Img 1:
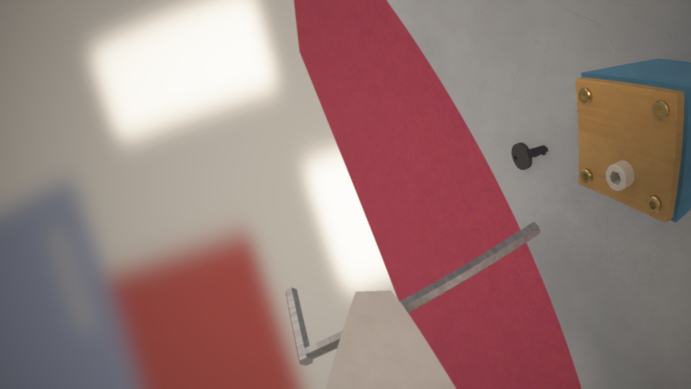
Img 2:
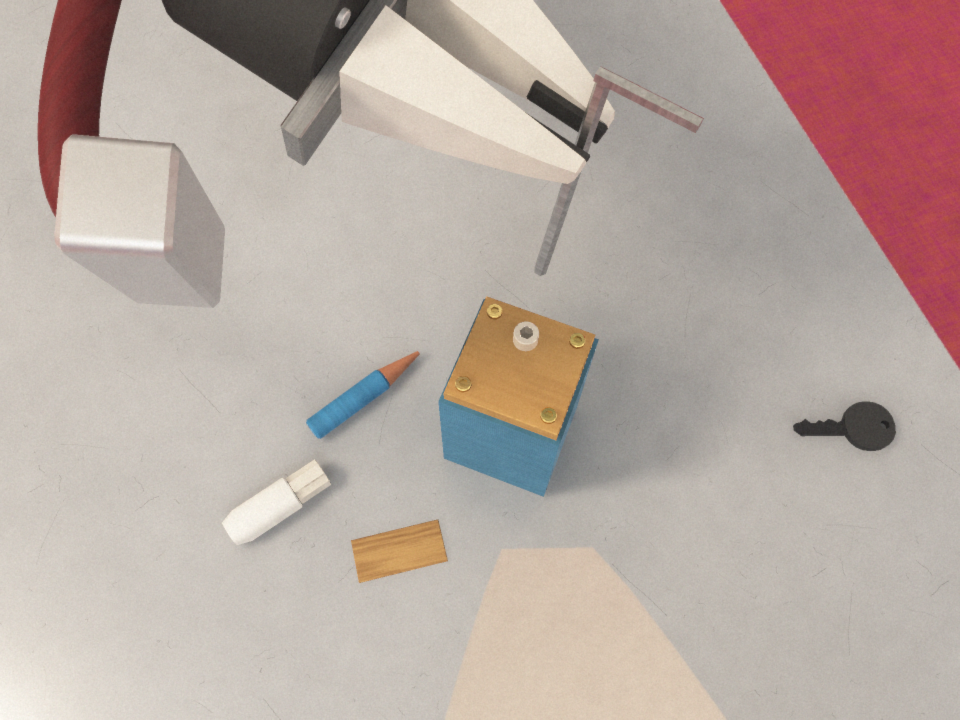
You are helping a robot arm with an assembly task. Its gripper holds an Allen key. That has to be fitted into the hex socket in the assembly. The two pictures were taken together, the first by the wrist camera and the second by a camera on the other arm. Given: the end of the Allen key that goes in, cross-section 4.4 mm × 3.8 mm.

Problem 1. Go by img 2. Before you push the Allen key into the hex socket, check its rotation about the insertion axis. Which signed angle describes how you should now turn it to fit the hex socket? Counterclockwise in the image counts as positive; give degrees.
+10°

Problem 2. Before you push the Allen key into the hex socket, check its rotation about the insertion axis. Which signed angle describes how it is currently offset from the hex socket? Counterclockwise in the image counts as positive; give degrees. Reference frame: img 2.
-10°

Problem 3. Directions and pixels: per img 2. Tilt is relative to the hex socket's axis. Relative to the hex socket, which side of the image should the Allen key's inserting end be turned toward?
Right

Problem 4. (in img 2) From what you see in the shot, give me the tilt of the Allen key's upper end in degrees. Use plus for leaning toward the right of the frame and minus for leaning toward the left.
7°

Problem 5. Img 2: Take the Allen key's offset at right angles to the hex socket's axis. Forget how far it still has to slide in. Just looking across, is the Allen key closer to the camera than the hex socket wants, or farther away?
farther away

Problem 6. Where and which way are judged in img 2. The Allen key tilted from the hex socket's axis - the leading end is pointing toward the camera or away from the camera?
toward

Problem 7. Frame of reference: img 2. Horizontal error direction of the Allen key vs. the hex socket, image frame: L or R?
R

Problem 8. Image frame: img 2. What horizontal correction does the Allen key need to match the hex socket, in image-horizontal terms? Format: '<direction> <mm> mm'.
left 2 mm
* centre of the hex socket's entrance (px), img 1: [615, 178]
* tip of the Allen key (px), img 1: [536, 227]
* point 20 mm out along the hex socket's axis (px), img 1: [580, 196]
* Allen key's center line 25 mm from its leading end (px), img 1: [466, 271]
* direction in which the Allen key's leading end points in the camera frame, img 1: [0.88, -0.47, -0.01]
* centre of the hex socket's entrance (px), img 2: [526, 332]
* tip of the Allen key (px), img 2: [539, 271]
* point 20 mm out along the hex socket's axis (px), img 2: [529, 307]
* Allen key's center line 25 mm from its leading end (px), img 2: [557, 218]
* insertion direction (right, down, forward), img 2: [-0.01, 0.40, 0.92]
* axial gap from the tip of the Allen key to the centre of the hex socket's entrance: 39 mm
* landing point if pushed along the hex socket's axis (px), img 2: [532, 324]
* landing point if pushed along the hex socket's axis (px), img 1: [612, 187]

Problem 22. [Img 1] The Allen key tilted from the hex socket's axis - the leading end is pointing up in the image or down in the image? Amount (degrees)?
7° up
